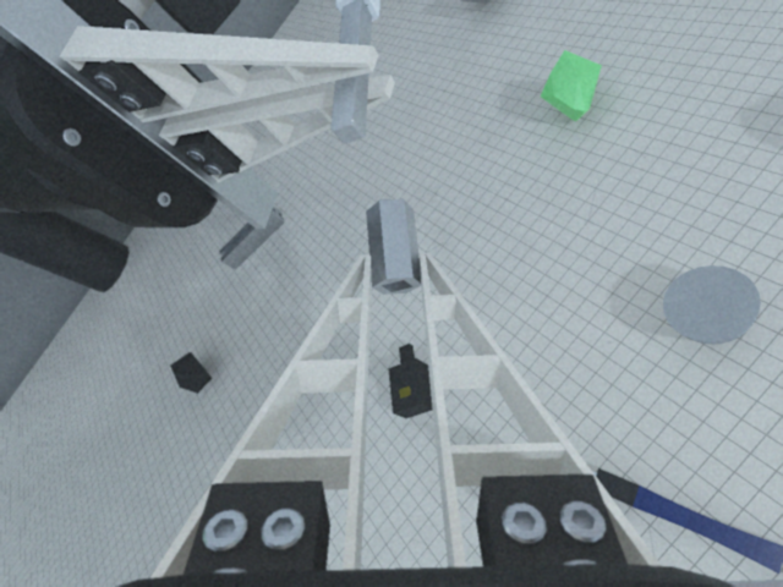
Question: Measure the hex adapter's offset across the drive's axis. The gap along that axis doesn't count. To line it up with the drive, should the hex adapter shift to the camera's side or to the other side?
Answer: the camera's side

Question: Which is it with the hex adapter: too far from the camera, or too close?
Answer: Too far from the camera, 25.2 mm.

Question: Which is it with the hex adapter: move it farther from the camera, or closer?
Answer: Move it closer to the camera, 25.2 mm.

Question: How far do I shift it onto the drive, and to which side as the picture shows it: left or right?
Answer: 11.8 mm to the left

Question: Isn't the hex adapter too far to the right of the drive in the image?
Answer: Yes

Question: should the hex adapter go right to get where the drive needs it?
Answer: no

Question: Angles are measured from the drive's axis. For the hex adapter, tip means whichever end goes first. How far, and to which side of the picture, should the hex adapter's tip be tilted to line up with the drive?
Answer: 6.7° to the right

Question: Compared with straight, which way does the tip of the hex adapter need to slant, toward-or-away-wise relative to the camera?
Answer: Away from the camera

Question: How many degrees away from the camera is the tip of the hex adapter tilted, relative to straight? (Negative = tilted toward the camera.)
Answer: -5.2°

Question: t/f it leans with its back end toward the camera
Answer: false
